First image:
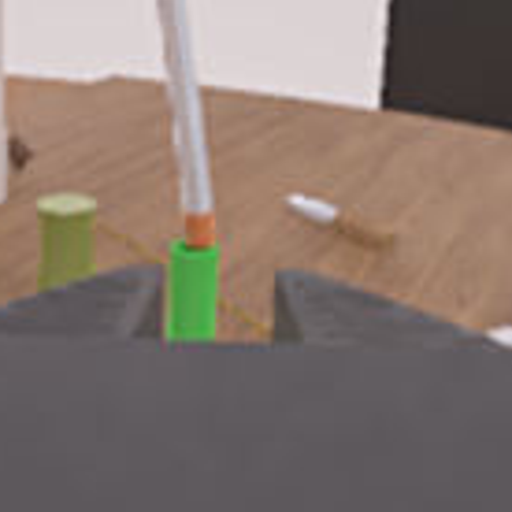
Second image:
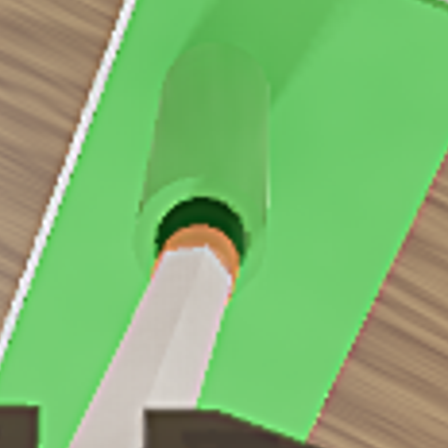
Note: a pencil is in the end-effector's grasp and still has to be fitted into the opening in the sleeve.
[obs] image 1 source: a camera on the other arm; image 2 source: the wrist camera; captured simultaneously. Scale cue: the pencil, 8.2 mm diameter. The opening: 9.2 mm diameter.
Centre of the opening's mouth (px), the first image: (194, 246)
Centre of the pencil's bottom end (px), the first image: (202, 244)
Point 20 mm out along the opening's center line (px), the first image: (197, 177)
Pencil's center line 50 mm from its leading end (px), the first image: (180, 70)
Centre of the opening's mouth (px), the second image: (199, 242)
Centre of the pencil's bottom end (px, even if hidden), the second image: (199, 264)
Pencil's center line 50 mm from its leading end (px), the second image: (152, 384)
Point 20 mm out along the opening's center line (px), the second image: (192, 314)
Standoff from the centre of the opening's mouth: 1 mm
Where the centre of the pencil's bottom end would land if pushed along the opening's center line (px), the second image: (199, 262)
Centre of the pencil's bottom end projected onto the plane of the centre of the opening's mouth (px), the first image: (202, 246)

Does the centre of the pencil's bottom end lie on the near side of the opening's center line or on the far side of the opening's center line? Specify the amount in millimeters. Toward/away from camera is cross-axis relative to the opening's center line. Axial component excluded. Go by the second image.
Far side, 2 mm

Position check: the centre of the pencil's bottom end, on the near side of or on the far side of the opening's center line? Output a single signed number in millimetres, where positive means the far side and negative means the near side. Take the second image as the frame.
2

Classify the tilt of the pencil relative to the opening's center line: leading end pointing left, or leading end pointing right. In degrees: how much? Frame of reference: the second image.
Right, 3.2 degrees

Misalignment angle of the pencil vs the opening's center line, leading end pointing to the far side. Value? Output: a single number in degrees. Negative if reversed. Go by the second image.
9.0

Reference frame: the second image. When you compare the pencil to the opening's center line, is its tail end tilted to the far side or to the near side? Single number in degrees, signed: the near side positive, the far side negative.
9.0
